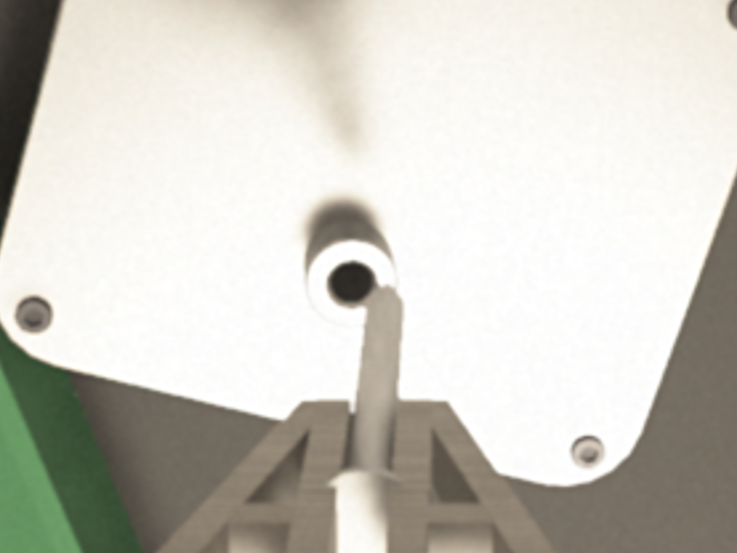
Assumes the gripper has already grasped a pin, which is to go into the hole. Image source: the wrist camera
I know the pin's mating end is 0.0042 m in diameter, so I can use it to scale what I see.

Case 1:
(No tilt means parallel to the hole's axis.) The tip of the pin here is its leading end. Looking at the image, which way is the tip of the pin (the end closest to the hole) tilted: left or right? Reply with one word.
right
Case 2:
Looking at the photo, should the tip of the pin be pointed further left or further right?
It should be pointed further left.
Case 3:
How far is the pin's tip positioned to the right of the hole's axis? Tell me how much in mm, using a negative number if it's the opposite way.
+4
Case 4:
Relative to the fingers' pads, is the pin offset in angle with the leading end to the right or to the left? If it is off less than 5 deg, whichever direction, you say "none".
none
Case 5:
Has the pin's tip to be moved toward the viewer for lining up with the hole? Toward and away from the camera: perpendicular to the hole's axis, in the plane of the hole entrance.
No
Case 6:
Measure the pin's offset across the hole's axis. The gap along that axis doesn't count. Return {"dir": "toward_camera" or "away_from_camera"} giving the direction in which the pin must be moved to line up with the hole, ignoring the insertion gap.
{"dir": "away_from_camera"}
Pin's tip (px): (387, 284)
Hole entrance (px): (351, 284)
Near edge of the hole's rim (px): (348, 263)
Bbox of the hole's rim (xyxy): [329, 263, 374, 305]
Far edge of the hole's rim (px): (355, 305)
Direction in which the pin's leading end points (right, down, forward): [0.00, -0.34, 0.94]
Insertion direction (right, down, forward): [-0.10, -0.33, 0.94]
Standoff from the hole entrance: 7 mm
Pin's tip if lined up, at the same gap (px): (355, 307)
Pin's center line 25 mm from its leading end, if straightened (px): (406, 380)
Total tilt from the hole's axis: 6 deg
